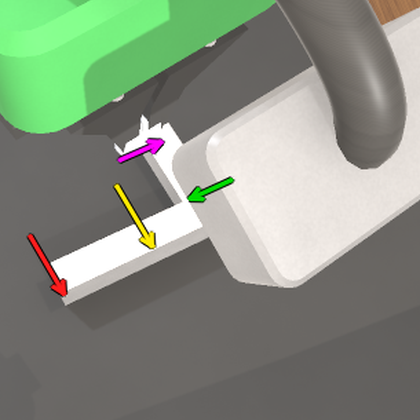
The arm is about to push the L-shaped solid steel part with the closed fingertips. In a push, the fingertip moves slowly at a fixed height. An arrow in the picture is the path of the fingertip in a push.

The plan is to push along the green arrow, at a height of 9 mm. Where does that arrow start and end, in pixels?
From (231, 180) to (190, 198)

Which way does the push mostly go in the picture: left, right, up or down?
left

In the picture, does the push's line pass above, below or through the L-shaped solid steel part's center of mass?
Through it

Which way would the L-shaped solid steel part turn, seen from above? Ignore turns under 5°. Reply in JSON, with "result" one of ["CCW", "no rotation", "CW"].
{"result": "no rotation"}
